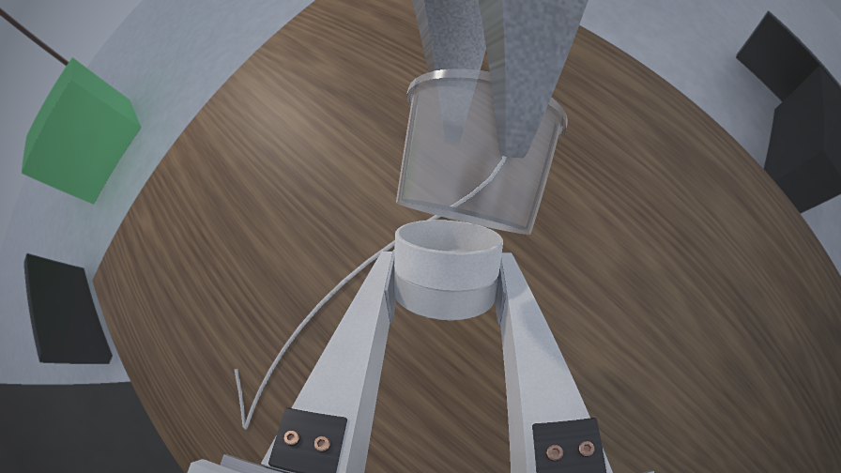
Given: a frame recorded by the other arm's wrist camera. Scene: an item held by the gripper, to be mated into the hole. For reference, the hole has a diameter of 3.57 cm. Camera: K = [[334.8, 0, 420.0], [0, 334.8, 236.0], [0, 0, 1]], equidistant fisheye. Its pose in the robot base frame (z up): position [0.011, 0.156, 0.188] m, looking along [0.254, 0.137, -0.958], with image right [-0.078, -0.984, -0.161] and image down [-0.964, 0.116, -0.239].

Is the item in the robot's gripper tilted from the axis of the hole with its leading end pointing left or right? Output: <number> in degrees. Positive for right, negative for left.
-9
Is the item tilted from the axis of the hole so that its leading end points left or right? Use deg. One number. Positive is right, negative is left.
-9
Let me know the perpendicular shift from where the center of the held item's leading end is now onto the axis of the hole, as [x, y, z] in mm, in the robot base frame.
[18.5, 2.7, -29.0]
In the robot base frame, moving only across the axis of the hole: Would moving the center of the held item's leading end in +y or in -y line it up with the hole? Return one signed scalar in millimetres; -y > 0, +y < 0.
-2.7
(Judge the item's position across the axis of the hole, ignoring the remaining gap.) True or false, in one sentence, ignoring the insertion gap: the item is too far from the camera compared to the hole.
False, it is not too far from the camera.
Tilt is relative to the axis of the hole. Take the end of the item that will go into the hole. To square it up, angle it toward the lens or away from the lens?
Away from the lens
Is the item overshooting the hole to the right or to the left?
right
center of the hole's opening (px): (449, 234)
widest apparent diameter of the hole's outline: 101 px
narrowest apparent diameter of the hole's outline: 30 px
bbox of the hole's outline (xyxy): [399, 220, 499, 251]
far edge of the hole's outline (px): (451, 221)
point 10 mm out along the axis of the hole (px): (451, 206)
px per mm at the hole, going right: 2.8
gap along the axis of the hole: 14.8 mm
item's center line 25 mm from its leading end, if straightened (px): (470, 114)
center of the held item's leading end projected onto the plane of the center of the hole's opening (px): (458, 274)
